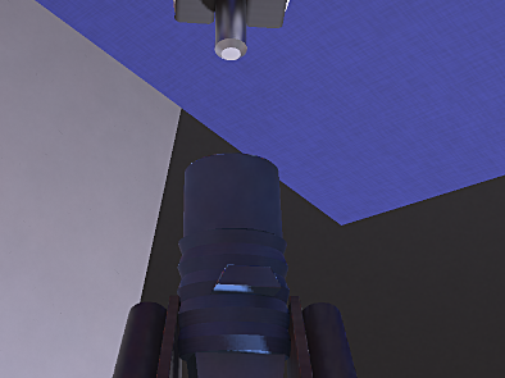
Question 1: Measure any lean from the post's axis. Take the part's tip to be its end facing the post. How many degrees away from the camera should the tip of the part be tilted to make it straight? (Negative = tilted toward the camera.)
7°
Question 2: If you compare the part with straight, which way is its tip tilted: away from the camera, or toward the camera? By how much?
Toward the camera, 7 degrees
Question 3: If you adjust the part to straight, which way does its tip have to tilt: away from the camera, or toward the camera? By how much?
Away from the camera, 7 degrees
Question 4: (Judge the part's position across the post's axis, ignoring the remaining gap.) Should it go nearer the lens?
No
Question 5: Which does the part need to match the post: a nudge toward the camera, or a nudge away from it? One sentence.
It needs a nudge away from the camera.
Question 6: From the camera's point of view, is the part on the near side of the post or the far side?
The near side.
